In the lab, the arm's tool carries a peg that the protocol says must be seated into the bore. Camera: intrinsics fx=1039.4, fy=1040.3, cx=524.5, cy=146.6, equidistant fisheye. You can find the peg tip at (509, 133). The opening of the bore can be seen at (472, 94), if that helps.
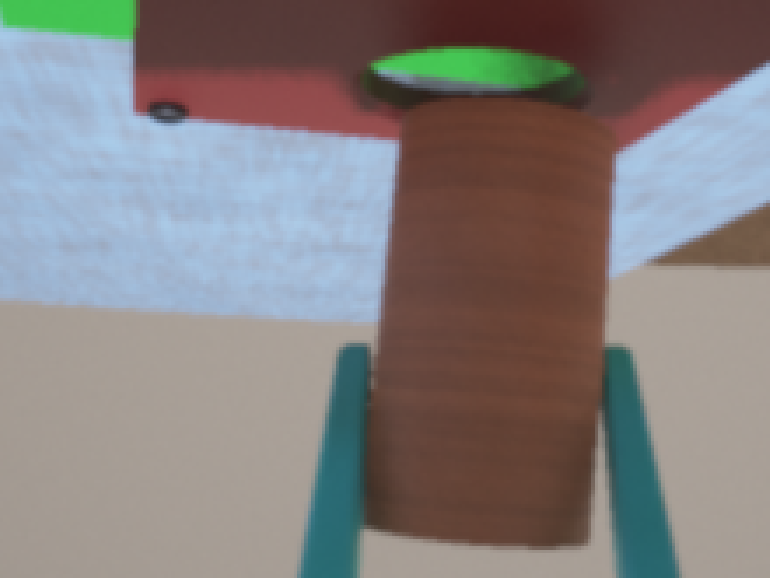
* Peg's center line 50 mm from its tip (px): (477, 499)
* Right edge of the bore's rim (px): (583, 95)
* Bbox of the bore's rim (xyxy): [360, 53, 584, 127]
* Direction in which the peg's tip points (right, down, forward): [0.08, -0.96, 0.28]
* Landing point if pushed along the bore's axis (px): (509, 96)
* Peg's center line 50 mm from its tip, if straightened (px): (508, 500)
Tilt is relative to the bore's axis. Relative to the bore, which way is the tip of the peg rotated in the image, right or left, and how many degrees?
Right, 5 degrees
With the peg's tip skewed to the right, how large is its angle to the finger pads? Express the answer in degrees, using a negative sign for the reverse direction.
5
